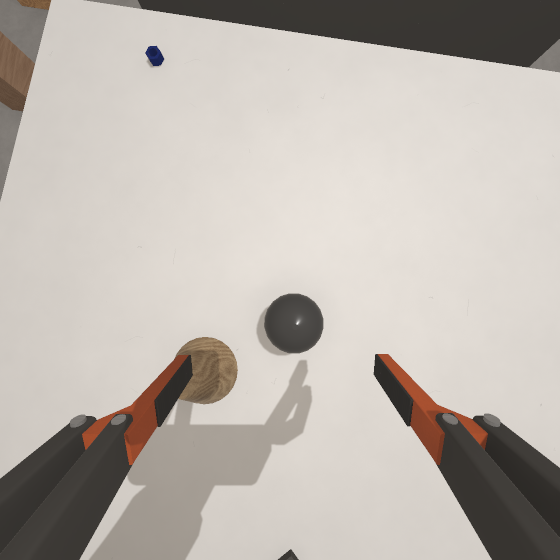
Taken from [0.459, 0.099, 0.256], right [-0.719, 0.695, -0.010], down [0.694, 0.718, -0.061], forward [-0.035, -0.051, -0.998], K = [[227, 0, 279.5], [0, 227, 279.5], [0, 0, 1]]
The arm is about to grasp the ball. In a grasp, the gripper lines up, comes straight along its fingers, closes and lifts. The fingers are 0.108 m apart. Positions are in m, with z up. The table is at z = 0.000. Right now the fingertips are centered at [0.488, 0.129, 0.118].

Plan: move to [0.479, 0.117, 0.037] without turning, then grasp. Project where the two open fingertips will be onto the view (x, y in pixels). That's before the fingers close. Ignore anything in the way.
[223, 322] and [336, 321]

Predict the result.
It's held firmly, and lifts cleanly.

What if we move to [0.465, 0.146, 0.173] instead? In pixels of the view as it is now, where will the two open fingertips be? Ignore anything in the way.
[209, 402] and [519, 401]

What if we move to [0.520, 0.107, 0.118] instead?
[127, 376] and [309, 375]

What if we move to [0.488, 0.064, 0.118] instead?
[120, 286] and [297, 285]

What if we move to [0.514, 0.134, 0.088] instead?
[186, 383] and [336, 382]
